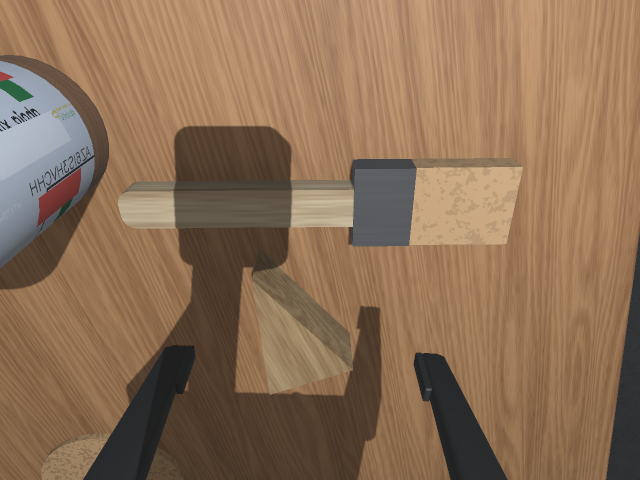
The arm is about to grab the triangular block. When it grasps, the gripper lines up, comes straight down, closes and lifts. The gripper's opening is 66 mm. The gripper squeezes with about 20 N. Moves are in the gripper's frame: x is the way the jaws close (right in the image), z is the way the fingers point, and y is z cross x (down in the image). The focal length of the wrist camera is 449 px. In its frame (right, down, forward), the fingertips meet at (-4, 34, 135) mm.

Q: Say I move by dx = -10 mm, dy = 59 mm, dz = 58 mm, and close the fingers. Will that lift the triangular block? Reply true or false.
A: false
